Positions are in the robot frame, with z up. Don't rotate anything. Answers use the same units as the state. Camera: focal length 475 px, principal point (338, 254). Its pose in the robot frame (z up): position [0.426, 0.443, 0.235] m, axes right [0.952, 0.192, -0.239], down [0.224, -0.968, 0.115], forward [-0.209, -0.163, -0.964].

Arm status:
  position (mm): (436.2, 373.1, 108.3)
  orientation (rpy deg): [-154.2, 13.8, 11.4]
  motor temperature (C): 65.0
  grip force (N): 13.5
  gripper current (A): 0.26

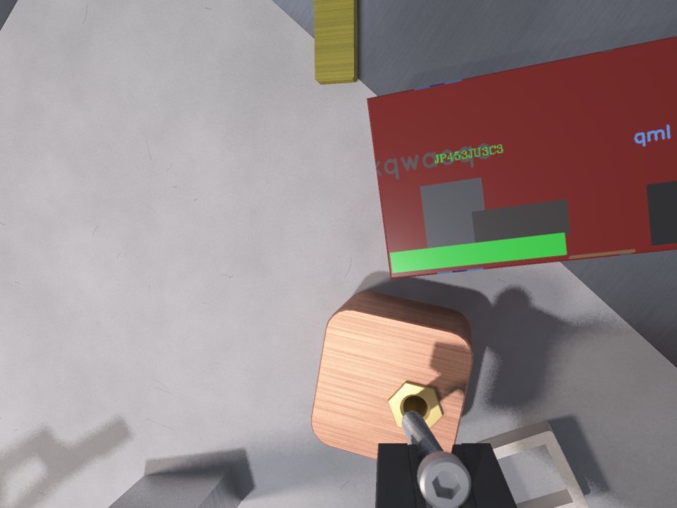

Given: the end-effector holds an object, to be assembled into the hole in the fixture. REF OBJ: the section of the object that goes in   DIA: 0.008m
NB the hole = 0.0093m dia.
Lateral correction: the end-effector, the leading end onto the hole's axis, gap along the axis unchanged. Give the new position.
(436.3, 373.2, 108.3)
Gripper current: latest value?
0.26 A
